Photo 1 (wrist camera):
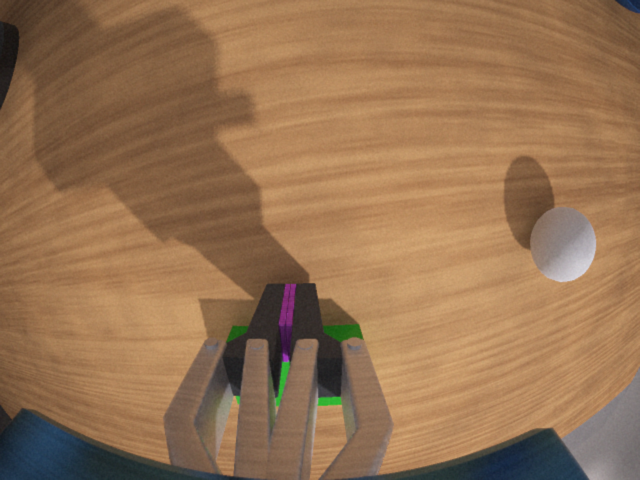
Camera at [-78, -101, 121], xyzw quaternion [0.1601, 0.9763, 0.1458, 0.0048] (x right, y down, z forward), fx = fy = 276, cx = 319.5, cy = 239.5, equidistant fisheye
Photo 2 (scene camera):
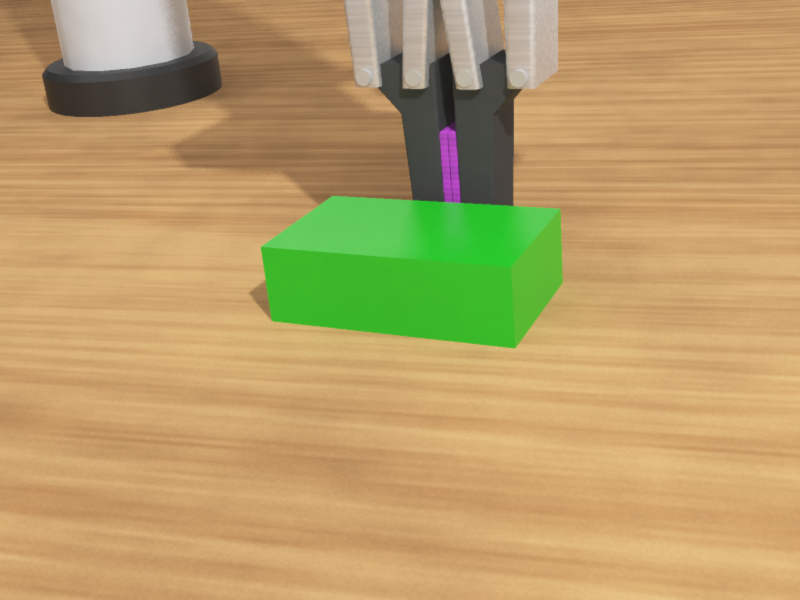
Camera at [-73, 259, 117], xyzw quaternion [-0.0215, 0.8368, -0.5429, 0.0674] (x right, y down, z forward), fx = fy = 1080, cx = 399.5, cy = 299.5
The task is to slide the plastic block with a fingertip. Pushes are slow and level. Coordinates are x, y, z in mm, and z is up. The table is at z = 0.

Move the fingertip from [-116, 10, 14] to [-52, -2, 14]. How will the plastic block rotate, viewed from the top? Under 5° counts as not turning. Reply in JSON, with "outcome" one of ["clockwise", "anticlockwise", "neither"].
{"outcome": "neither"}
